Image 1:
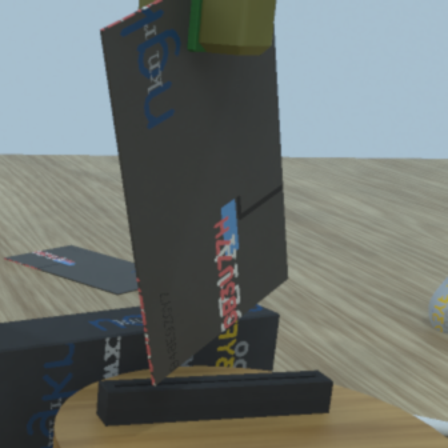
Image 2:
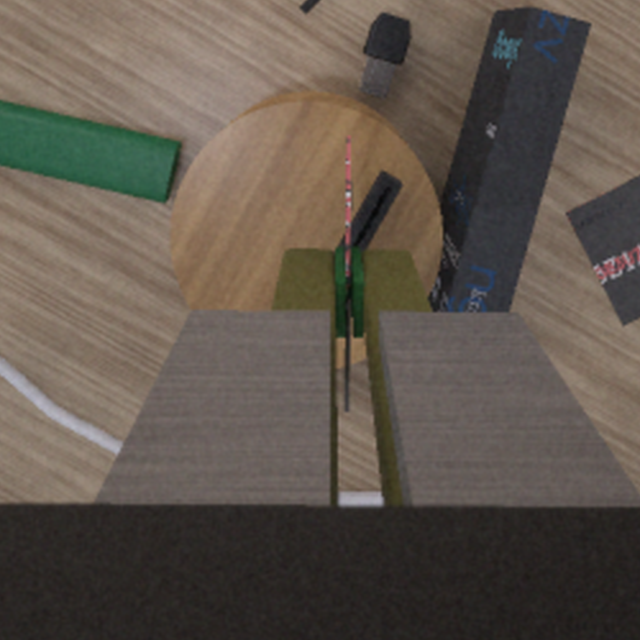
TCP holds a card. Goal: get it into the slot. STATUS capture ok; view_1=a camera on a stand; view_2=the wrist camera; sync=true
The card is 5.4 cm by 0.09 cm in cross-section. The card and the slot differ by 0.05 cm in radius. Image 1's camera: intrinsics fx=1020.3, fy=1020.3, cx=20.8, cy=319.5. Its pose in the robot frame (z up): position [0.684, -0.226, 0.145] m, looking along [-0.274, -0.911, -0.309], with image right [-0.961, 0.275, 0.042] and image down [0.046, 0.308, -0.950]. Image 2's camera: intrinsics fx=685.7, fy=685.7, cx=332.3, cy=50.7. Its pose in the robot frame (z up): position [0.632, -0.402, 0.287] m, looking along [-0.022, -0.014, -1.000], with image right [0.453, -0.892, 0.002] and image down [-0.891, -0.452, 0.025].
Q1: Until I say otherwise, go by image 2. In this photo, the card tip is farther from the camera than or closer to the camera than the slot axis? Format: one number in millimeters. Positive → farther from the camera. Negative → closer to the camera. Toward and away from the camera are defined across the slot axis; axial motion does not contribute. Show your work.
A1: Image 2: tip at [349, 270], slot at [349, 256]
Image 1: tip at [224, 329], slot at [217, 380]
Let g be the gap along the axis, d the offset away from image 2's camera, and s the offset to the right in image 2
s ≈ -0.3 mm
In image 2 it looks 4.1 mm out along the axis: 0.31 g + 0.95 d = 4.1
In image 1 it looks 12.7 mm out along the axis: 0.94 g + 0.3 d + 0.17 s = 12.7
Solving: g = 13.6 mm, d = -0.1 mm
=> -0.1

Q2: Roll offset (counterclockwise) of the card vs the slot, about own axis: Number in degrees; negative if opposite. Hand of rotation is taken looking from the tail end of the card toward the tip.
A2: 29

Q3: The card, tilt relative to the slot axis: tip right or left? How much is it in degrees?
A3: 0°

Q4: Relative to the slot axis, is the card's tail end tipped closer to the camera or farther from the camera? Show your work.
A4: Tip at [349, 270]
50 mm back along its center line: [348, 268]
If it were straight, that would be at [355, 338]
The difference has a component of 66.0 px closer to the camera
At about 3.9 px/mm, that's 66.0 / 3.9 = 16.9 mm
Its tail end leans asin(16.9 / 50) = 20° that way, so its tip points farther from the camera
=> Closer
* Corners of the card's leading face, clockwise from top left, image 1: [156, 382], [282, 281], [285, 281], [159, 383]
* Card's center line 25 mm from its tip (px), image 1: [215, 242]
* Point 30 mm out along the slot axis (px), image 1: [230, 265]
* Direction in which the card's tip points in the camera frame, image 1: [0.19, 0.83, 0.53]
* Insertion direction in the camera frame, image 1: [-0.04, 0.95, 0.31]
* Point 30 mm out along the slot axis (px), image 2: [352, 289]
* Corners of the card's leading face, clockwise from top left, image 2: [348, 190], [351, 190], [350, 355], [347, 355]
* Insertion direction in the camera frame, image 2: [0.00, -0.03, 1.00]
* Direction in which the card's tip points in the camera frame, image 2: [0.03, 0.31, 0.95]
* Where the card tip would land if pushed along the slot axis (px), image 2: [348, 256]
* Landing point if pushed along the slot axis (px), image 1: [218, 380]
